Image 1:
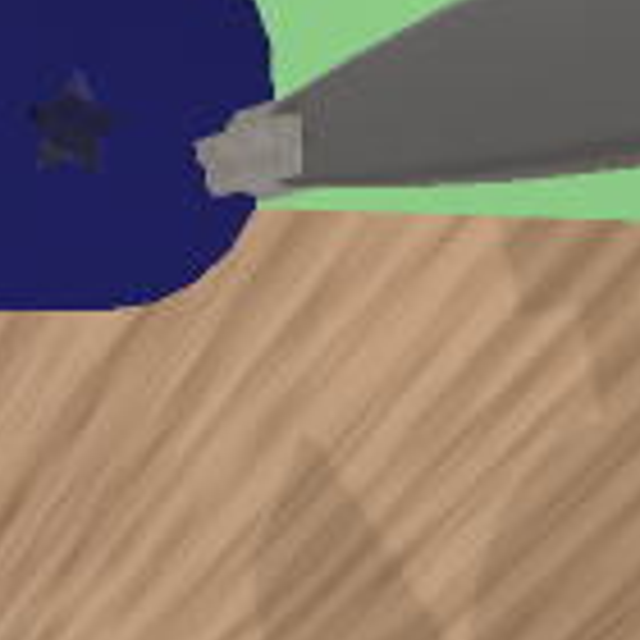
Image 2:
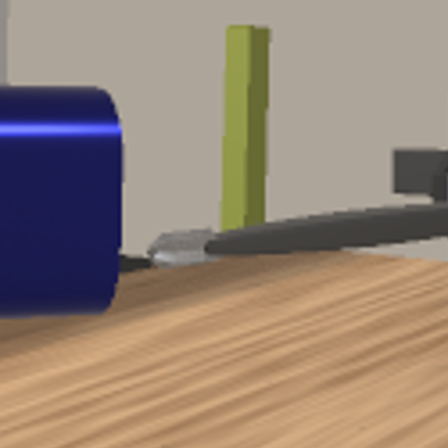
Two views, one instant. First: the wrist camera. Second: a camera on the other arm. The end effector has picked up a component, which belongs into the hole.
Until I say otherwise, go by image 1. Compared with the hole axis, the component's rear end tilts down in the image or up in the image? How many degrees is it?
Up, 19°
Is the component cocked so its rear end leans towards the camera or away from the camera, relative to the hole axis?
Towards
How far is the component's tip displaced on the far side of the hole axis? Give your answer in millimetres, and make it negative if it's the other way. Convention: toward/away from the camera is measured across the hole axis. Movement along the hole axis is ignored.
3
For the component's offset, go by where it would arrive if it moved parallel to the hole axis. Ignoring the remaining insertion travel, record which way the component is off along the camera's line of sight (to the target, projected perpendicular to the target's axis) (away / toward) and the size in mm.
Away, 3 mm
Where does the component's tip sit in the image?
(216, 166)
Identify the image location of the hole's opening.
(74, 128)
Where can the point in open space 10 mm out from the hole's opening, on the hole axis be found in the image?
(169, 178)
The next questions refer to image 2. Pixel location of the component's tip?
(151, 253)
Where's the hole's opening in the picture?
(93, 223)
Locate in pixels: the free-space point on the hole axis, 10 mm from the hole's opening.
(174, 221)
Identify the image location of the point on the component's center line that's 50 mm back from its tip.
(419, 221)
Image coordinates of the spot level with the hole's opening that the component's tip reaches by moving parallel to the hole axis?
(92, 255)
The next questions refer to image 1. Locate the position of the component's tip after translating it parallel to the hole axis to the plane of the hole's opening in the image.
(147, 131)
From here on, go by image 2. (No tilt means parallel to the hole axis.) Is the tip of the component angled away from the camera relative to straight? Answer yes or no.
no
